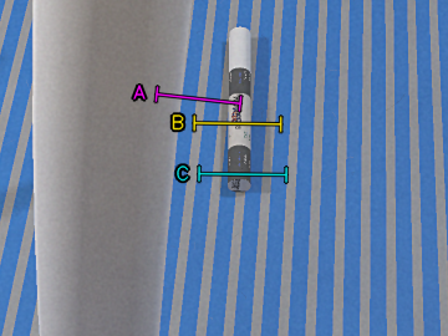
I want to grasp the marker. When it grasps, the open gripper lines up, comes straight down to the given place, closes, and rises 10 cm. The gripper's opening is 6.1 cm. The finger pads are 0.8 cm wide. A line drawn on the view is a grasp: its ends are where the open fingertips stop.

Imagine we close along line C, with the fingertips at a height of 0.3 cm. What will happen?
It's held firmly, and lifts cleanly.
